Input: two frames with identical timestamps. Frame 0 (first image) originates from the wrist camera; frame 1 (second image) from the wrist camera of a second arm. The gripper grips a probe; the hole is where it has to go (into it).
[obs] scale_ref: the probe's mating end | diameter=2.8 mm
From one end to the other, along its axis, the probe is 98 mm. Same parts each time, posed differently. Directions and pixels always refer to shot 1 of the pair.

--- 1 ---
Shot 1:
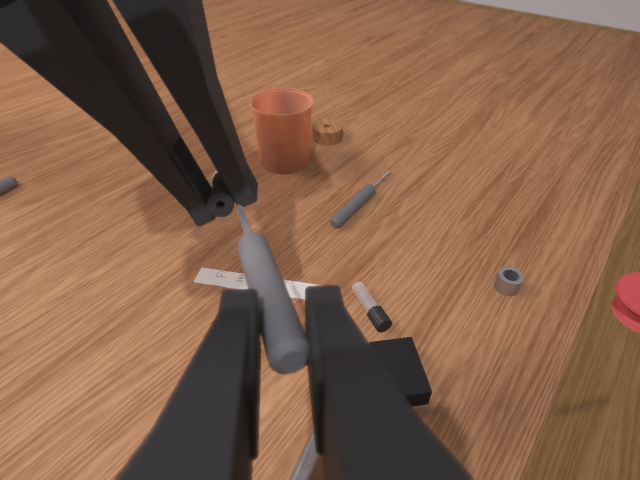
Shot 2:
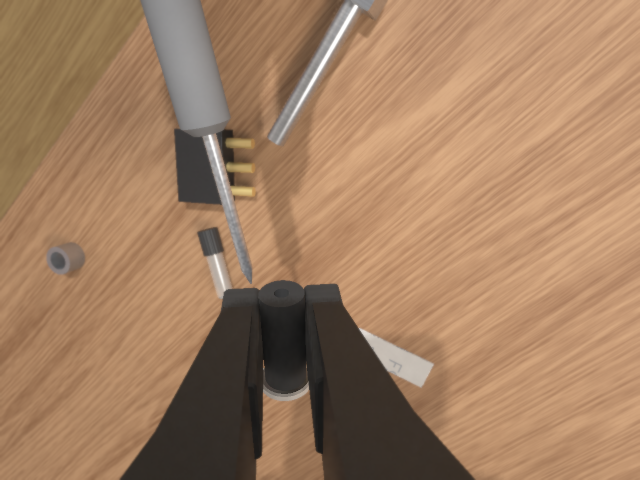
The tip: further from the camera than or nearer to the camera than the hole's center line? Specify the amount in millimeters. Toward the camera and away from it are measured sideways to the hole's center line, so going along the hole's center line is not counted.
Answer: 2.6 mm nearer

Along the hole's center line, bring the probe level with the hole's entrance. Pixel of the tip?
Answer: (238, 203)

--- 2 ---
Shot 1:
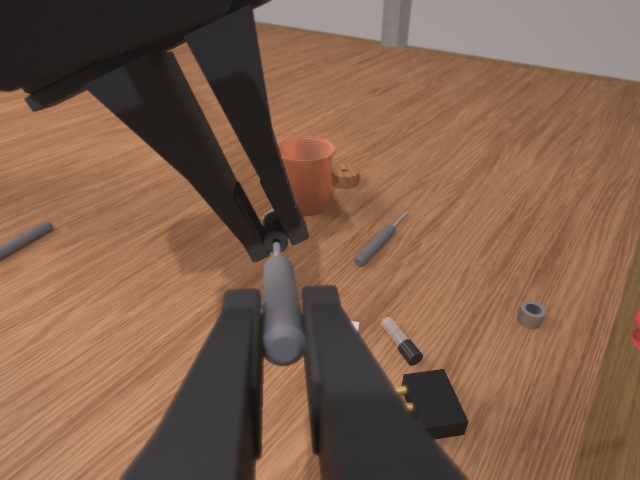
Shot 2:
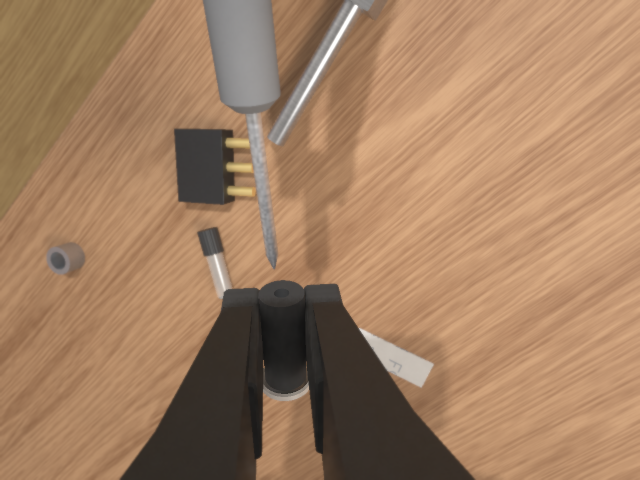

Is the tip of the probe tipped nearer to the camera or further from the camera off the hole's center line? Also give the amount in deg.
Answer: 7° further

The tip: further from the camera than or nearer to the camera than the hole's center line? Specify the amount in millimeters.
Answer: 3.2 mm nearer

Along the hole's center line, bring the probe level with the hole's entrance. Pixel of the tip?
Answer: (276, 235)

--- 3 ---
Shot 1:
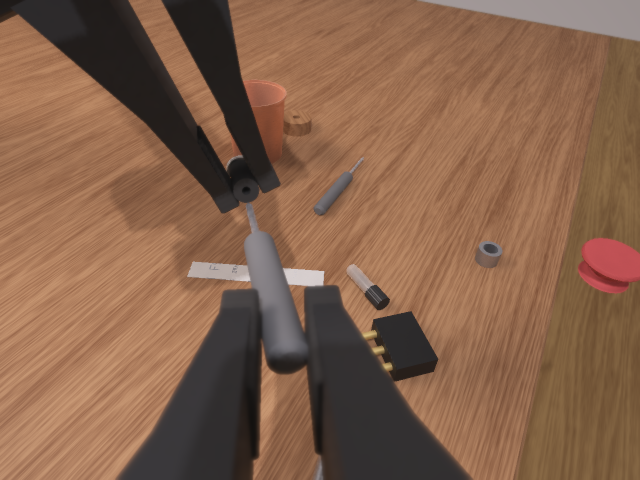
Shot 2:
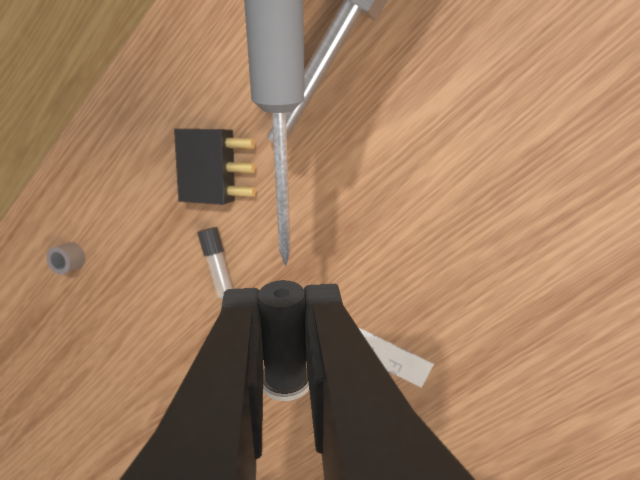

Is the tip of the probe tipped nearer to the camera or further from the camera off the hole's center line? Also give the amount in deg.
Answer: 0°

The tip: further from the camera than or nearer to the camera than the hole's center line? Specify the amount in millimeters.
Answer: 3.1 mm further

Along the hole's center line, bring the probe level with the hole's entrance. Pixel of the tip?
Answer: (246, 197)

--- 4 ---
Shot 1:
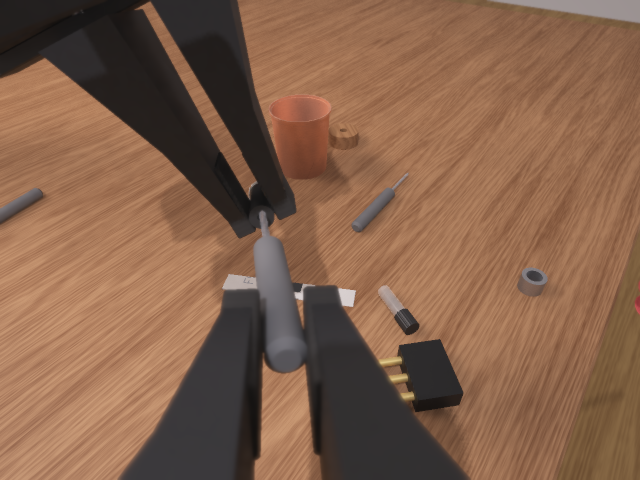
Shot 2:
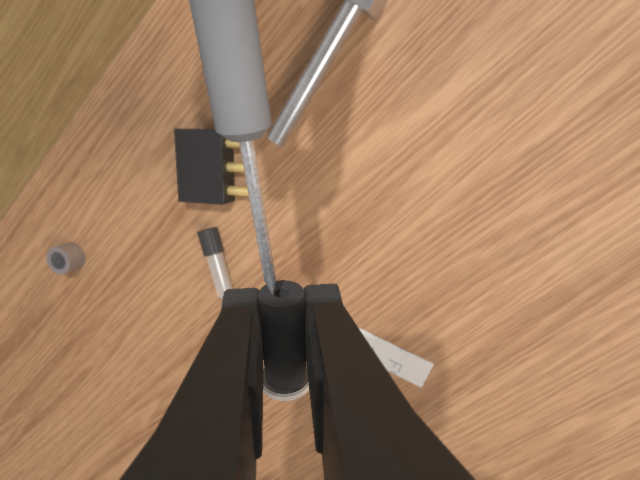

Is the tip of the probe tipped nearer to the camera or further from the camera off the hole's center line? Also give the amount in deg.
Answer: 3° further

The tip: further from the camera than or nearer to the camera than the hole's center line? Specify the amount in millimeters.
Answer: 4.1 mm nearer

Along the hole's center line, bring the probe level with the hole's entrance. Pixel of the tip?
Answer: (262, 208)
